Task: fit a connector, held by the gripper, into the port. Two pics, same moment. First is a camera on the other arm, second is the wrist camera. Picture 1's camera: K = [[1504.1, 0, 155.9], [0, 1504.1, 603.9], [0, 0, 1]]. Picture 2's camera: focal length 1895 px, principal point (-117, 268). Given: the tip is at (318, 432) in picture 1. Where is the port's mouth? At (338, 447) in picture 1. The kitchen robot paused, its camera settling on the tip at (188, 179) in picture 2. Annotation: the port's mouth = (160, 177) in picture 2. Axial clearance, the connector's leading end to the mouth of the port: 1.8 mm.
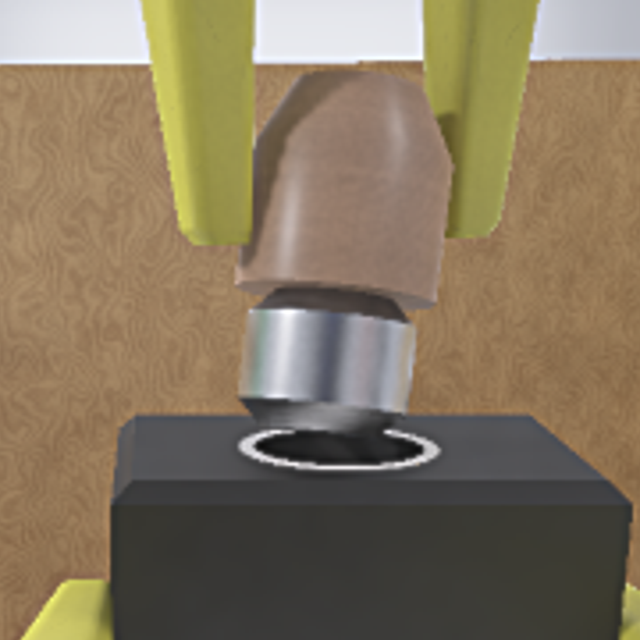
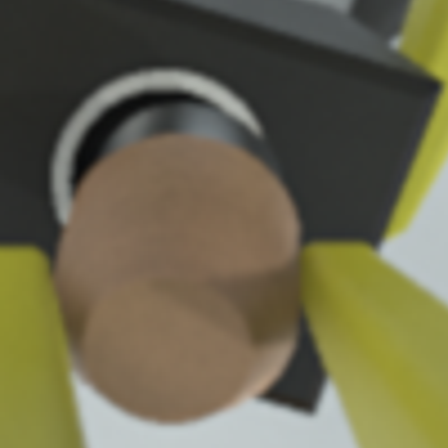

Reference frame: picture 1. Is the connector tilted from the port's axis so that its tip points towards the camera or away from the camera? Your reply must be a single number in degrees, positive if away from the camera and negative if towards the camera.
-13.6
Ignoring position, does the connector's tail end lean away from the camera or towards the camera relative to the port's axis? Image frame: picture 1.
Away
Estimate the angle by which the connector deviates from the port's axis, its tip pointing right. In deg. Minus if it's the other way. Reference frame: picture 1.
-4.7
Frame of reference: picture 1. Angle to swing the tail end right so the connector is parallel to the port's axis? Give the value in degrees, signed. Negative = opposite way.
-4.7
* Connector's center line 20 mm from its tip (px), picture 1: (341, 236)
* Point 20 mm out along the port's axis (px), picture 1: (346, 252)
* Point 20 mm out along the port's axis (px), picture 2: (187, 229)
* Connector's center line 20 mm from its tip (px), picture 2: (177, 270)
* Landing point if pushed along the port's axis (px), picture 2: (186, 175)
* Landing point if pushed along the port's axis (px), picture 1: (317, 449)
